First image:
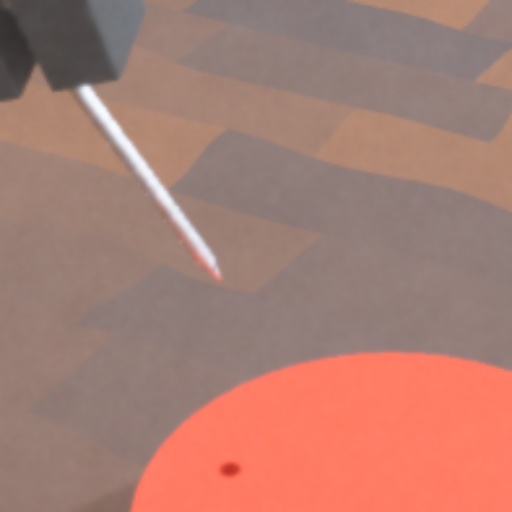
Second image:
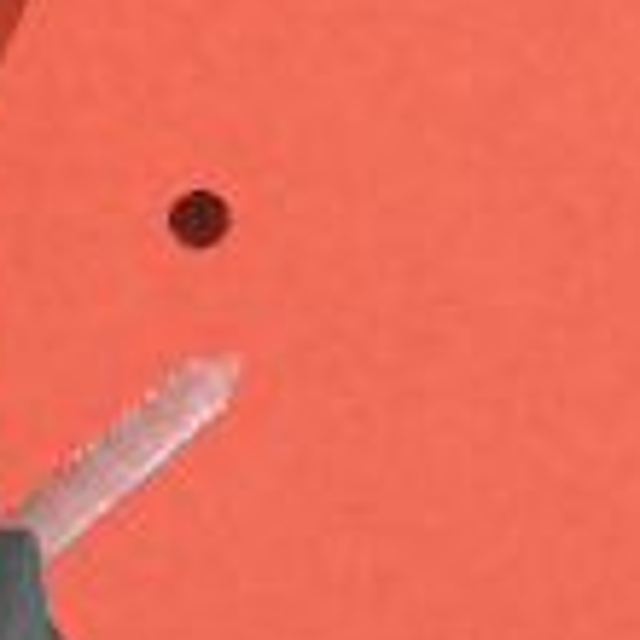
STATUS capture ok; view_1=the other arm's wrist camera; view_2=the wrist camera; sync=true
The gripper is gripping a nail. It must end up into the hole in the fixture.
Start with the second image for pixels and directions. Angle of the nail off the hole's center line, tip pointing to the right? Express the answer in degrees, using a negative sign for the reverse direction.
29
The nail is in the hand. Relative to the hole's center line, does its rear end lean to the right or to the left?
left
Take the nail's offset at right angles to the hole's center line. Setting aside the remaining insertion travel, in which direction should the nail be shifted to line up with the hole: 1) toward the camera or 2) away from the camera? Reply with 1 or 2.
2
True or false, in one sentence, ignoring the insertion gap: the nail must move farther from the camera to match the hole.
True, it must move farther from the camera.
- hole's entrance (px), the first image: (230, 469)
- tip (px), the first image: (220, 280)
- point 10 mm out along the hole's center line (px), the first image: (224, 403)
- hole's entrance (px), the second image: (199, 220)
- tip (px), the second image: (239, 354)
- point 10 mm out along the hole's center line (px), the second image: (215, 292)
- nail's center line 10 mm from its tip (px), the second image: (110, 465)
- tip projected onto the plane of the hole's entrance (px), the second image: (195, 161)
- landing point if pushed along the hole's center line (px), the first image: (234, 455)
